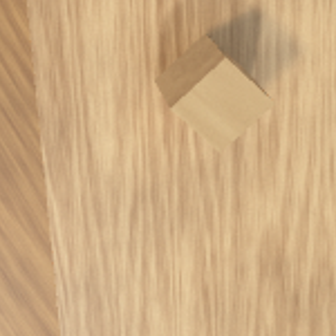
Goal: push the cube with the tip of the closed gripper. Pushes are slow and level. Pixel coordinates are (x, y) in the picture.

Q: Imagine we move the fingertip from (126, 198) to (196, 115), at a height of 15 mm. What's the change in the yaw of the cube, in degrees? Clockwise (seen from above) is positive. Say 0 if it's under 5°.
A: 0
